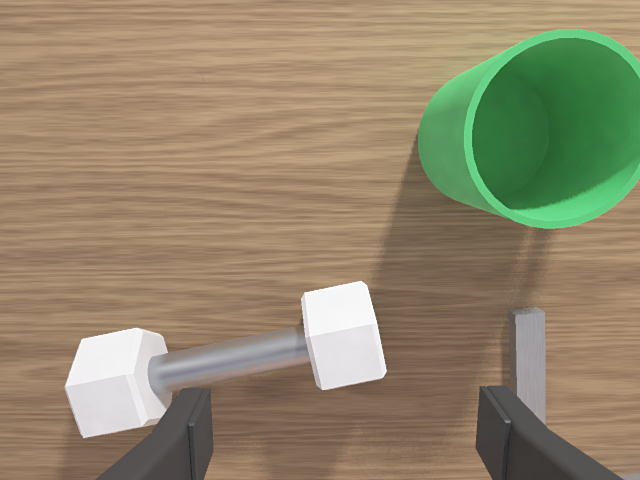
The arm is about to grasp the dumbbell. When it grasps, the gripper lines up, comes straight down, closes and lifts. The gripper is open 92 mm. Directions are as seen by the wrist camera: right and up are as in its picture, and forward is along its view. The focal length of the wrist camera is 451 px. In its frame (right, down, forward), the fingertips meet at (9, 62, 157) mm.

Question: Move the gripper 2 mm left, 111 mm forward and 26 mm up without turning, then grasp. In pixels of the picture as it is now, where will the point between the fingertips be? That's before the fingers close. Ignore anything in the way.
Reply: (332, 301)

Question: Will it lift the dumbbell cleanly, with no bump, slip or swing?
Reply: No.
